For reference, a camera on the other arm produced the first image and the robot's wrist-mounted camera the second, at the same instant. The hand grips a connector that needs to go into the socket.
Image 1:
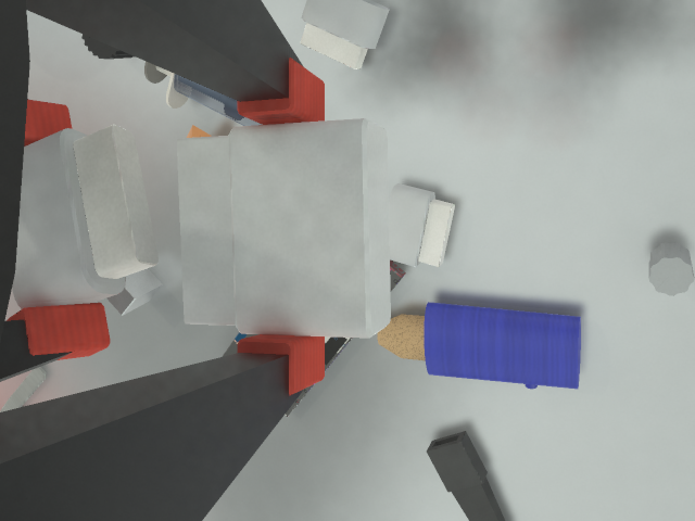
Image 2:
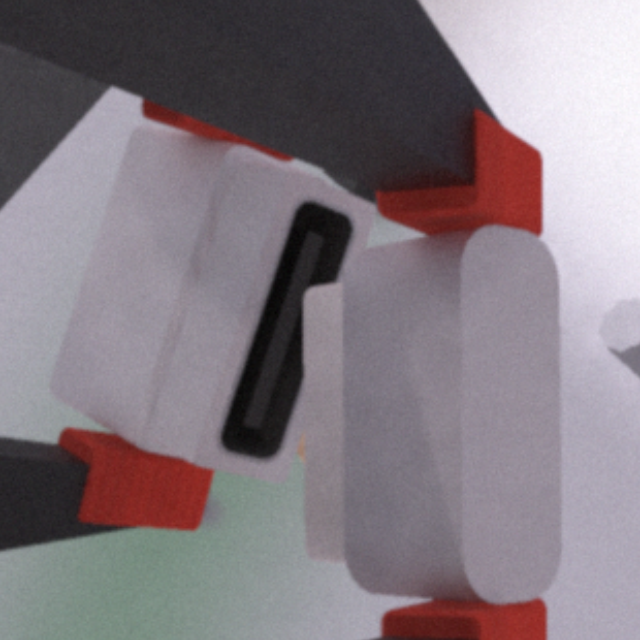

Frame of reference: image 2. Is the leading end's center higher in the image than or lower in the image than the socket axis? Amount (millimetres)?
Lower, 8 mm
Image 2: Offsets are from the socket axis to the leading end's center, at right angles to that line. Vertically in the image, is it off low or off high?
Low
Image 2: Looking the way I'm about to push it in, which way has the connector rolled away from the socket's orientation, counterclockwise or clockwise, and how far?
Counterclockwise, 11°.
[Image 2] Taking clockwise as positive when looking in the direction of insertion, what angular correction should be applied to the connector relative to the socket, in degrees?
11°
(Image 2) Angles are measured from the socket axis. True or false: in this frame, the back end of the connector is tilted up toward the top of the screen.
True
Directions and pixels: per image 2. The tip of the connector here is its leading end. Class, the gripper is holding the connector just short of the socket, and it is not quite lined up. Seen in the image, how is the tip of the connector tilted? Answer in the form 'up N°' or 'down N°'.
down 17°
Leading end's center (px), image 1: (135, 194)
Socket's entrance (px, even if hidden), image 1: (197, 231)
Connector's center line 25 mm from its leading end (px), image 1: (40, 231)
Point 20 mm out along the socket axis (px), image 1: (111, 232)
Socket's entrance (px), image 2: (287, 332)
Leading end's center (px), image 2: (331, 424)
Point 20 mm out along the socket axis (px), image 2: (386, 371)
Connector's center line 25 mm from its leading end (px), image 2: (489, 416)
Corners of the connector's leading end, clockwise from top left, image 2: (302, 285), (358, 292), (360, 558), (303, 562)
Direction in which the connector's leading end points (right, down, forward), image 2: [-0.74, 0.02, 0.67]
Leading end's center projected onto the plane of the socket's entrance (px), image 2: (266, 394)
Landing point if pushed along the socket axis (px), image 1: (196, 192)
